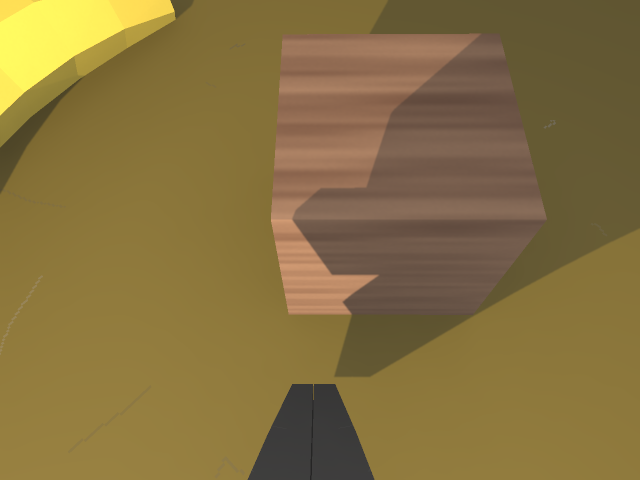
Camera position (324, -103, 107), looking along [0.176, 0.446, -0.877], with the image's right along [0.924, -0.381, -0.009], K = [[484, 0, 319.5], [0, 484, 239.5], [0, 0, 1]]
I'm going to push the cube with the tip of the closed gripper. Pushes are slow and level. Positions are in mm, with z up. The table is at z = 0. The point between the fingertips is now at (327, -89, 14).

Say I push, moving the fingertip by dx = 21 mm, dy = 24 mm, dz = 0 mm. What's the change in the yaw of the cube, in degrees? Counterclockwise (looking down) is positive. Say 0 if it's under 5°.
0

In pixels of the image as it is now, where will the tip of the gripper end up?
(360, 264)

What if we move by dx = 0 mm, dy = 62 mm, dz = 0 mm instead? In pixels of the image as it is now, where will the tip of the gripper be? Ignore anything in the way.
(217, 164)
